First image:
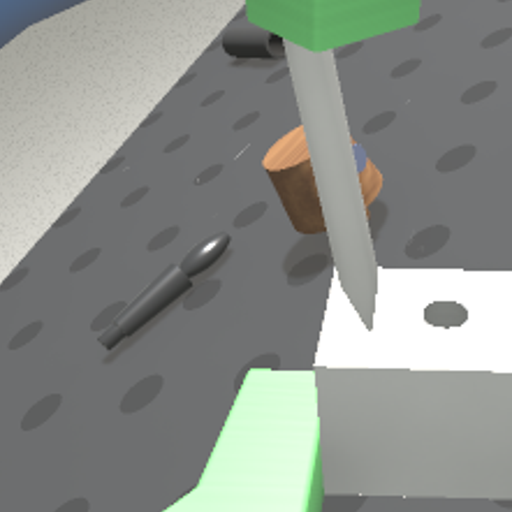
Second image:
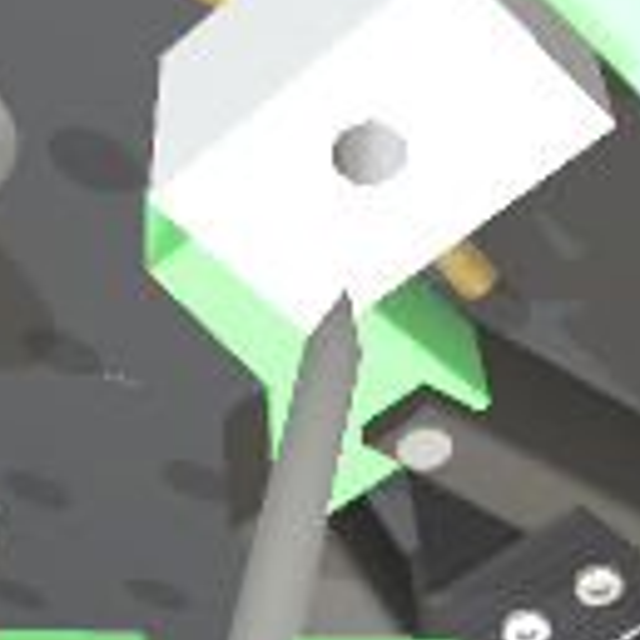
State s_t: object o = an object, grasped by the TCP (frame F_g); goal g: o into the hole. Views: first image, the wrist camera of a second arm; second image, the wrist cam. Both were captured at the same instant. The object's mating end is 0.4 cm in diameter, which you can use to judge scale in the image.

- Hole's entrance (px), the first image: (445, 308)
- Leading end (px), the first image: (370, 329)
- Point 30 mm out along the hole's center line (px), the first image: (453, 48)
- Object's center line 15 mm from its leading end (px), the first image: (341, 199)
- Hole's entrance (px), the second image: (370, 161)
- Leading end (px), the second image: (346, 294)
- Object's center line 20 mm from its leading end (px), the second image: (297, 503)
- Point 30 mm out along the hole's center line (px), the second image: (396, 470)
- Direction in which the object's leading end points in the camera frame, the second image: [0.19, -0.63, 0.75]
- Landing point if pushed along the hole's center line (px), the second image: (345, 279)
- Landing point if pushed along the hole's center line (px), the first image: (370, 342)

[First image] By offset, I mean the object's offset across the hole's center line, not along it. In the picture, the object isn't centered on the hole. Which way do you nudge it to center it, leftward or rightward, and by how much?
Rightward, 8.0 mm

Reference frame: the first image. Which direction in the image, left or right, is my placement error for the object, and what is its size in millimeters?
Left, 8.0 mm

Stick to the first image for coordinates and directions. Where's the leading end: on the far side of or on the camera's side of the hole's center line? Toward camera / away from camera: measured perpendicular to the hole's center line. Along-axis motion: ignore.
Camera's side

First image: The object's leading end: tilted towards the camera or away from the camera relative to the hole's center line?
Towards

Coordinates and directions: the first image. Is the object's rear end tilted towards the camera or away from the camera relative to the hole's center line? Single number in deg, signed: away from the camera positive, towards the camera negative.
6

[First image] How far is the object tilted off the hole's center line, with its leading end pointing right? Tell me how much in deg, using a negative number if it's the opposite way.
9

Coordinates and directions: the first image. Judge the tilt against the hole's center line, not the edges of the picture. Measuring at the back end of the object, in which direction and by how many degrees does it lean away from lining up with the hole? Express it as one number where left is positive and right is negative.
+9°

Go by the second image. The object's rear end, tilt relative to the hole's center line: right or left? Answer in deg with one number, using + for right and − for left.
-11
